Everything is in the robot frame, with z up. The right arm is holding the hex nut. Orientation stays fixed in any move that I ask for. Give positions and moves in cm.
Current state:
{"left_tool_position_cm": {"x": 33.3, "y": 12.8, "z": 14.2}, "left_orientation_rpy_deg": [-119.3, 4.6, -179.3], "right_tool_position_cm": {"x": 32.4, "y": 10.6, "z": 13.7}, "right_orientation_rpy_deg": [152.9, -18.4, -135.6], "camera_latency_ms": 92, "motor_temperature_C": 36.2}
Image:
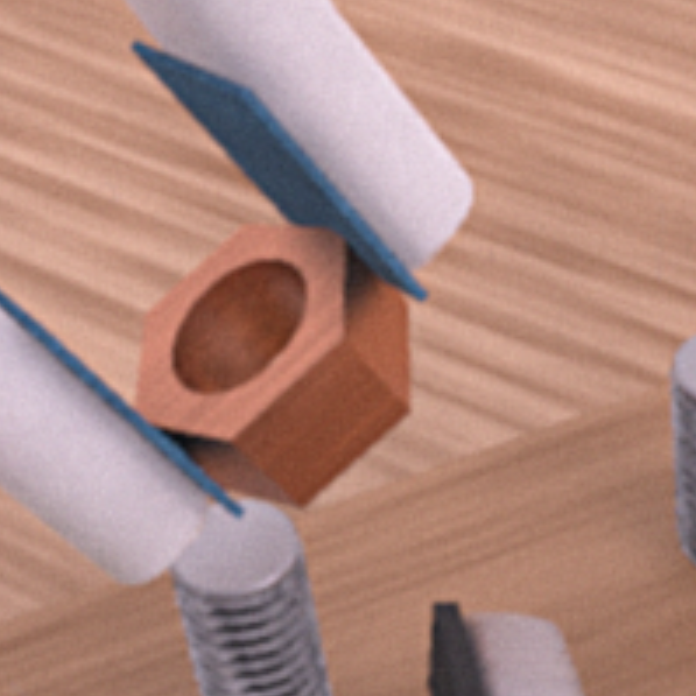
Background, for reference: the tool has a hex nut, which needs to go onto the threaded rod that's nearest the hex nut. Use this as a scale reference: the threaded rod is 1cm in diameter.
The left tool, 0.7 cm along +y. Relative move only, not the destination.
{"x": 0.0, "y": 0.7, "z": 0.0}
